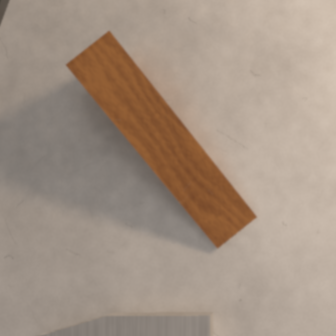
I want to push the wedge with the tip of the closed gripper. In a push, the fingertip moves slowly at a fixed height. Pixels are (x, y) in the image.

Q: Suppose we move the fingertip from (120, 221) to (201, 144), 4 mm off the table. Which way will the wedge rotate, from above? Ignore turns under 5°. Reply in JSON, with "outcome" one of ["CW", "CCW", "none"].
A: {"outcome": "CCW"}
